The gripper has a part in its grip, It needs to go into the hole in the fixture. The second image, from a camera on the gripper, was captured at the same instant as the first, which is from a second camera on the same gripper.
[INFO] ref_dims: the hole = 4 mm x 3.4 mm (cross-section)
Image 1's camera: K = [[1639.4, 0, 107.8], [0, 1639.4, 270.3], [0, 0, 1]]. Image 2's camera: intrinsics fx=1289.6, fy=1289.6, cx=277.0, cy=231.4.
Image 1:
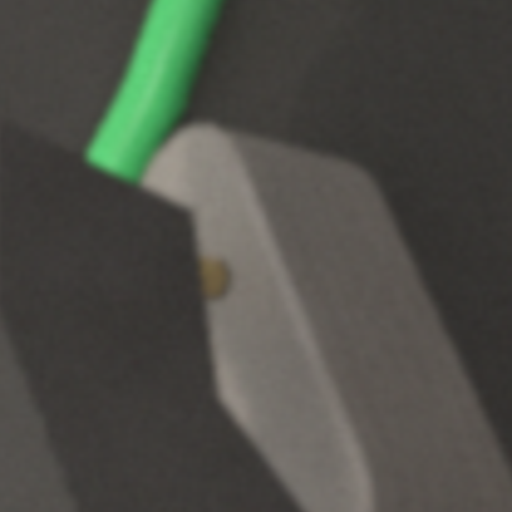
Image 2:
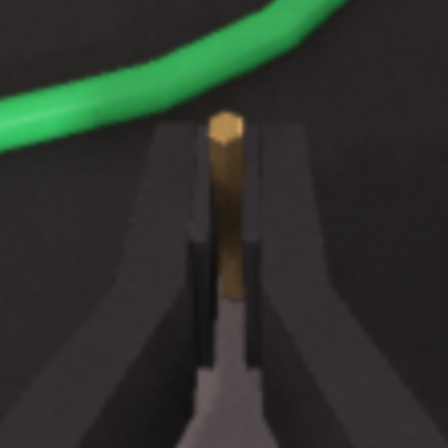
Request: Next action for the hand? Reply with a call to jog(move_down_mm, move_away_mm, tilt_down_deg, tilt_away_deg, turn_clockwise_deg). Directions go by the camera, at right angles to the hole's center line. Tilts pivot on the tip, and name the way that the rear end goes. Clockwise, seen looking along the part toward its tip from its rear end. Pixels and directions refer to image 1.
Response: jog(0.0, 0.0, 0, 0, 0)
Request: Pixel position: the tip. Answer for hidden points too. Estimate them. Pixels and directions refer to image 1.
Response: (216, 279)
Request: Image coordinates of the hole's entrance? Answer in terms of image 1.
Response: (217, 280)
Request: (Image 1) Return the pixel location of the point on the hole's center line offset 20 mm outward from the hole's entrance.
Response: (26, 242)
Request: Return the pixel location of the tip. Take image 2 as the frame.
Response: (236, 287)
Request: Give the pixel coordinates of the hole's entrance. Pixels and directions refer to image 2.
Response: (236, 288)
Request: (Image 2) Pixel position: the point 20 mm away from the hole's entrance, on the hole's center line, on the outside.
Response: (230, 202)
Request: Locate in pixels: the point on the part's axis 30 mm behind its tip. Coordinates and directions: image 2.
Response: (227, 149)
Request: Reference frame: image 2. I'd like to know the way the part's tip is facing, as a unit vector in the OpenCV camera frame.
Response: [0.00, 0.47, 0.88]
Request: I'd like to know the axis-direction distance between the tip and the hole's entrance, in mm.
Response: 0 mm
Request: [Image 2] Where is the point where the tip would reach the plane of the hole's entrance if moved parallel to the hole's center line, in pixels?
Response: (236, 287)
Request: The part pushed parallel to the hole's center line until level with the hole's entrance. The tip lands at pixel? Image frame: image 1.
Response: (217, 279)
